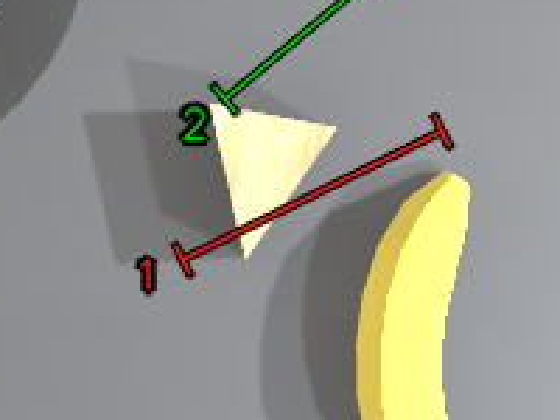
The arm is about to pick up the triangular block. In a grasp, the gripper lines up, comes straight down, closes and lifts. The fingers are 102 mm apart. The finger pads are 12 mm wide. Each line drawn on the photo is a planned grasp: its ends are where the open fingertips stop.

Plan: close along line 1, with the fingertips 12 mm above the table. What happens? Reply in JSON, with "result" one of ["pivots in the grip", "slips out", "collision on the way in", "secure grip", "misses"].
{"result": "secure grip"}
